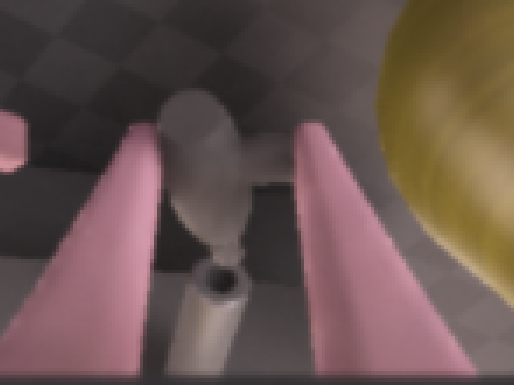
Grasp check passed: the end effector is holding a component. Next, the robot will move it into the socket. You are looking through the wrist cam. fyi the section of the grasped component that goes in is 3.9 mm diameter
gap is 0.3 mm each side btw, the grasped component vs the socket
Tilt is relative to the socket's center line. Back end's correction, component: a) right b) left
a
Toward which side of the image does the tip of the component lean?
Right
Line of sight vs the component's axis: 27°
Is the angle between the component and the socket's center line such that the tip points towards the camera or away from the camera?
Away
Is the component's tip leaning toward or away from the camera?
It's leaning away from the camera.
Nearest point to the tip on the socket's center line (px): (228, 254)
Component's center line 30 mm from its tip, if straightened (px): (275, 97)
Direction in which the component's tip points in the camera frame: [0.12, 0.63, 0.77]
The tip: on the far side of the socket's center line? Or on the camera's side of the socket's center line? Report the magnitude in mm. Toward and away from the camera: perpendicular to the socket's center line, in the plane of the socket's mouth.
Far side, 0.1 mm
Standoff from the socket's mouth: 5.5 mm
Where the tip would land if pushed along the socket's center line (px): (220, 278)
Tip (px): (228, 253)
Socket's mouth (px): (220, 278)
